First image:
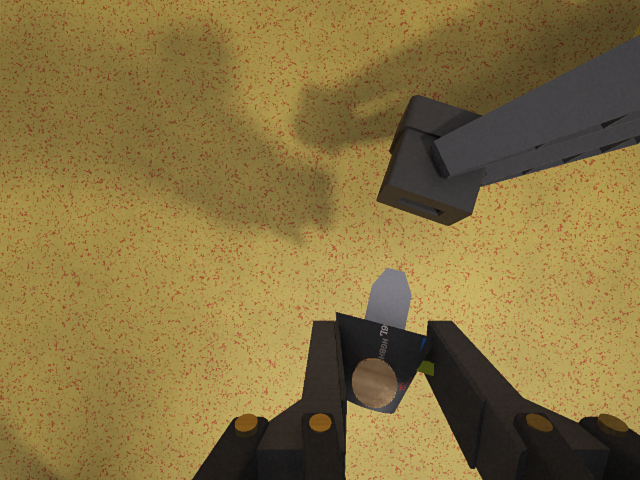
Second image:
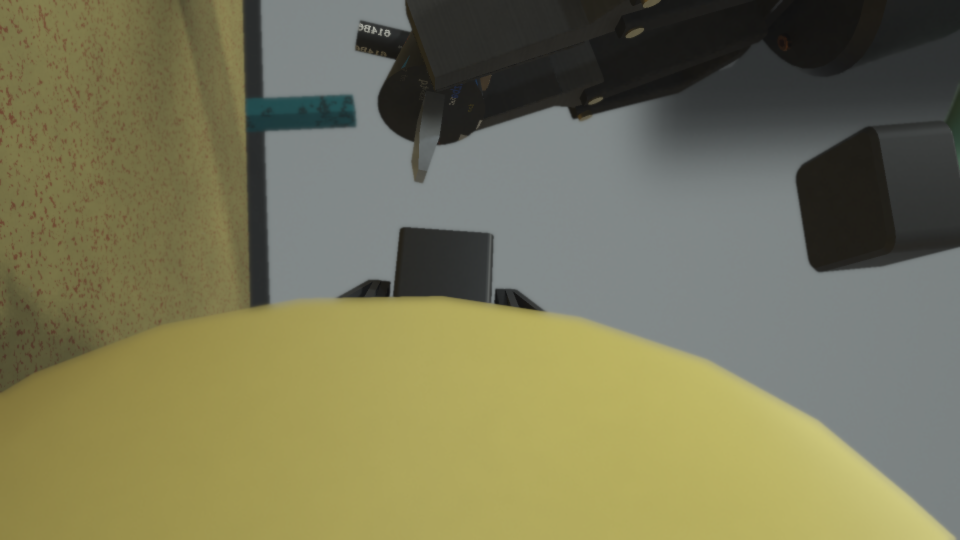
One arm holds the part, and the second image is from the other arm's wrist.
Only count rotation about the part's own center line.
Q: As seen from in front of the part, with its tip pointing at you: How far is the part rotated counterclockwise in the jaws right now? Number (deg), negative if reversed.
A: -8.4
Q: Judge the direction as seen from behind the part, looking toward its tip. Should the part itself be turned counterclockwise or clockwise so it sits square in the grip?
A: Clockwise
